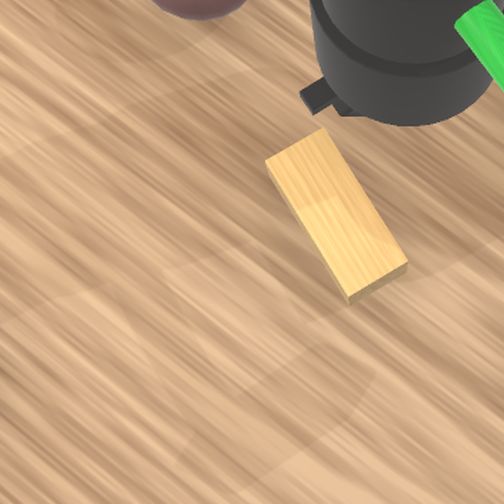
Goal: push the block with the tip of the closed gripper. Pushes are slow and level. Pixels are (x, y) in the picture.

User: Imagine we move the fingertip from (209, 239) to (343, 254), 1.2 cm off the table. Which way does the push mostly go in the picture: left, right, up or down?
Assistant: right

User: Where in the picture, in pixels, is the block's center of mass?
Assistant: (336, 217)

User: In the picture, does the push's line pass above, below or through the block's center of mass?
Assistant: Below it

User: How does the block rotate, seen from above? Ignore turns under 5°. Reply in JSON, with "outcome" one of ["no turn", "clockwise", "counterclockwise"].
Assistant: {"outcome": "counterclockwise"}
